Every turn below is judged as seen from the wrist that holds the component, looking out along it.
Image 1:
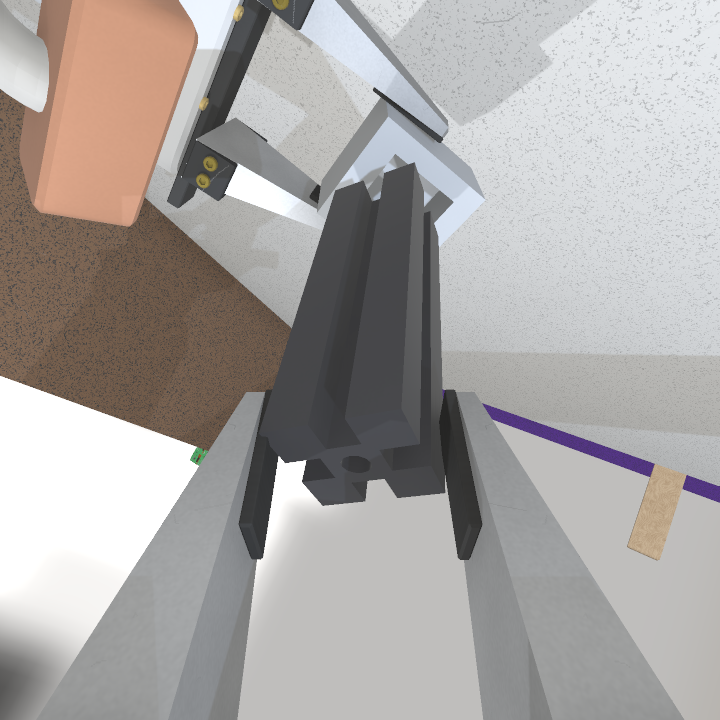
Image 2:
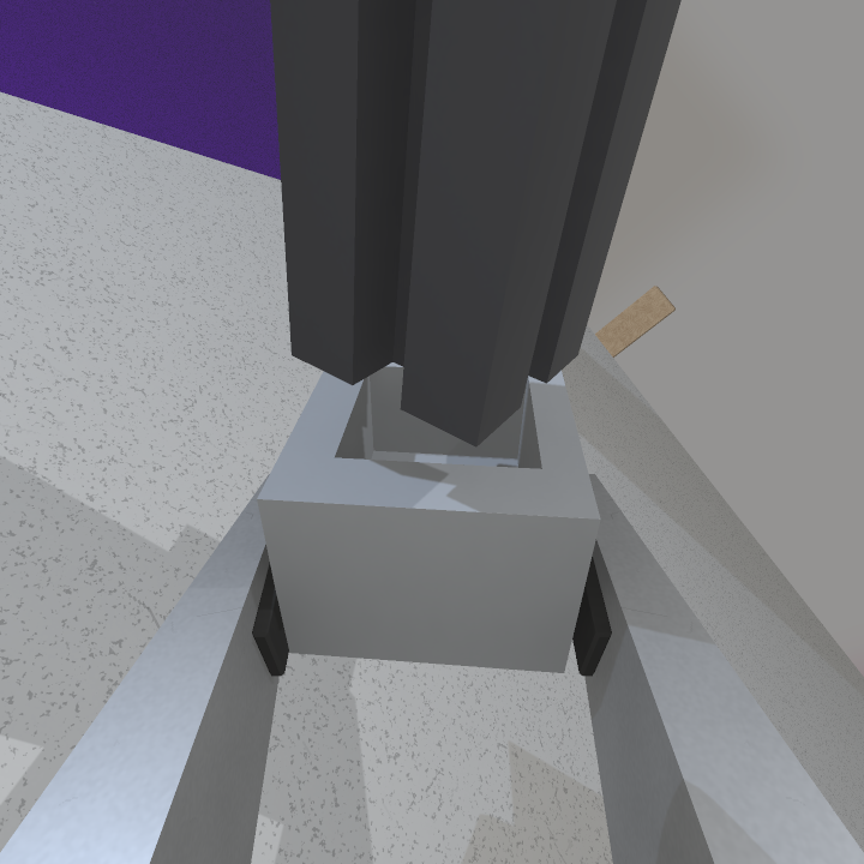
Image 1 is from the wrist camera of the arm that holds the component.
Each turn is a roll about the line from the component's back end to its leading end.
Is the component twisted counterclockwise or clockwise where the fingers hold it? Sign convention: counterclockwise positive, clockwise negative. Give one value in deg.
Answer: 22.2
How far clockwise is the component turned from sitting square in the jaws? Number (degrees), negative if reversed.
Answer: -22.2
